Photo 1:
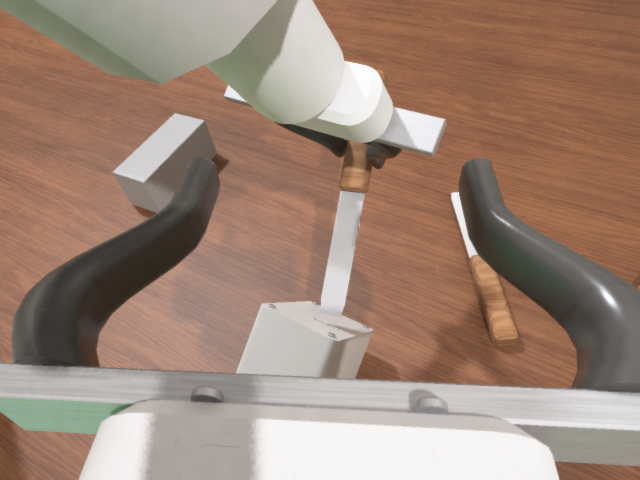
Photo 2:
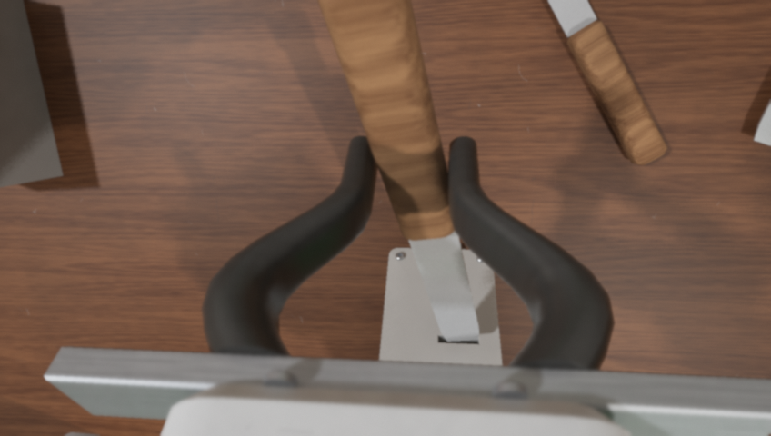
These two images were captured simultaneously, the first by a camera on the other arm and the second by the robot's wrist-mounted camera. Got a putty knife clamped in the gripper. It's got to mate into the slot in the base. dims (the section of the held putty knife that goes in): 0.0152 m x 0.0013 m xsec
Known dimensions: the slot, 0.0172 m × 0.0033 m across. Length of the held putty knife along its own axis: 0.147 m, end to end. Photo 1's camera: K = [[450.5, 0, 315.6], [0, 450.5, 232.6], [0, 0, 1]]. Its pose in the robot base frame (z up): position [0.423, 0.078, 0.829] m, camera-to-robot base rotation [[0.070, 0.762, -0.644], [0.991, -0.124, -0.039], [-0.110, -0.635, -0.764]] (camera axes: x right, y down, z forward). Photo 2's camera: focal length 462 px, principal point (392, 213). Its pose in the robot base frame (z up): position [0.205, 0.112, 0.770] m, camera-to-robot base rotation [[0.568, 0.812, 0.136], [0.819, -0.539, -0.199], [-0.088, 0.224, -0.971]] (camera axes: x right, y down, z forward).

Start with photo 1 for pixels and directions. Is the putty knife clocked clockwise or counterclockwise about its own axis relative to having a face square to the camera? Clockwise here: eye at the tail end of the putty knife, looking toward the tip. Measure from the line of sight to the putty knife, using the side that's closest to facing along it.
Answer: clockwise

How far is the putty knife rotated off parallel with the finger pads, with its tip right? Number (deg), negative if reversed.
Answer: 11

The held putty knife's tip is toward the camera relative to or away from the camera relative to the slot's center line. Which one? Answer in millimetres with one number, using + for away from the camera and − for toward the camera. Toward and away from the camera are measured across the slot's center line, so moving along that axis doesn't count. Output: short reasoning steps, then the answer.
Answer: Photo 1: tip at (330, 315), slot at (327, 324)
Photo 2: tip at (462, 340), slot at (458, 339)
Let g be the gap along the axis, d the offset away from photo 1's camera, and s the offset to the right in photo 1
s ≈ 0.1 mm
In photo 1 it looks 5.7 mm out along the axis: 0.98 g + 0.2 d = 5.7
In photo 2 it looks 0.1 mm out along the axis: 0.45 g + 0.8 d + 0.39 s = 0.1
Solving: g = 6.6 mm, d = -3.6 mm
So: -3.6

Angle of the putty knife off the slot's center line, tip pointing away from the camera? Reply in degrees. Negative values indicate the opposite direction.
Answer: -3
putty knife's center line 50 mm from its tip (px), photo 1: (345, 231)
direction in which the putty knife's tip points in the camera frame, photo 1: [-0.18, 0.98, -0.05]
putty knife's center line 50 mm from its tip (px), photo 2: (443, 271)
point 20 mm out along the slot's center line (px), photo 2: (461, 316)
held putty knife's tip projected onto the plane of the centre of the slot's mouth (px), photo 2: (461, 347)
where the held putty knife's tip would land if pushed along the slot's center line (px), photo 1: (326, 325)
